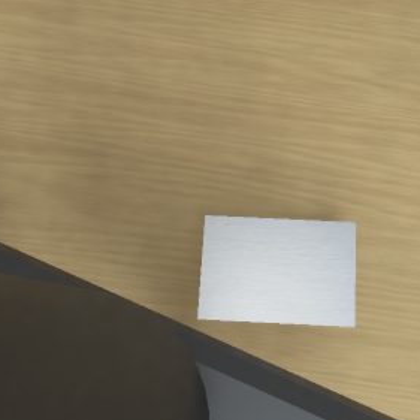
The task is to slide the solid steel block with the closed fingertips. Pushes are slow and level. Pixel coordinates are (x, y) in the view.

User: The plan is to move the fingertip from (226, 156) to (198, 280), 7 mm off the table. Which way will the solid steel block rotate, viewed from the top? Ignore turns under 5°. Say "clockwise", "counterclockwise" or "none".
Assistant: counterclockwise
